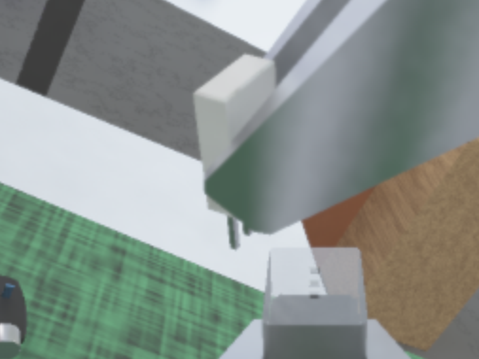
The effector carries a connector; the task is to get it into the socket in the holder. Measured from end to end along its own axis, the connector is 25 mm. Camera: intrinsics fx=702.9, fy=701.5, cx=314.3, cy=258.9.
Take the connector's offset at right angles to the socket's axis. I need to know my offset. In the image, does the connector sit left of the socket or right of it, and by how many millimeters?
Left of it, 9.7 mm

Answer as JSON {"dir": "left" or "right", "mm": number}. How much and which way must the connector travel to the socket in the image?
{"dir": "right", "mm": 9.7}

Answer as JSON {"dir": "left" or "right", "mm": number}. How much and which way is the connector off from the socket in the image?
{"dir": "left", "mm": 9.7}

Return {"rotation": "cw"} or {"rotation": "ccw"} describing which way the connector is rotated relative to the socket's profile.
{"rotation": "cw"}

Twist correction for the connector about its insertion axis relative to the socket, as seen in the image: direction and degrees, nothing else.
counterclockwise 27.5°

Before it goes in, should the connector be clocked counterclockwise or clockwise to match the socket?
counterclockwise

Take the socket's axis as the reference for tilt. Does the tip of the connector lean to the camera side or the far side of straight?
It leans to the far side, by 11.6°.

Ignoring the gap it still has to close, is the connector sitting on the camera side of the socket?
No

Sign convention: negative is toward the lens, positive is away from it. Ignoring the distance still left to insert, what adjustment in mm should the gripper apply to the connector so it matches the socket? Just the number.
-1.0

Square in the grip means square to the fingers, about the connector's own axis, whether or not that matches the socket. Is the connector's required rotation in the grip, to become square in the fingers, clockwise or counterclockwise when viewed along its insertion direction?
Counterclockwise

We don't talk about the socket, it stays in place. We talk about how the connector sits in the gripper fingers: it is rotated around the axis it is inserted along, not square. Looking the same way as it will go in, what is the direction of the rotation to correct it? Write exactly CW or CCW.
CCW
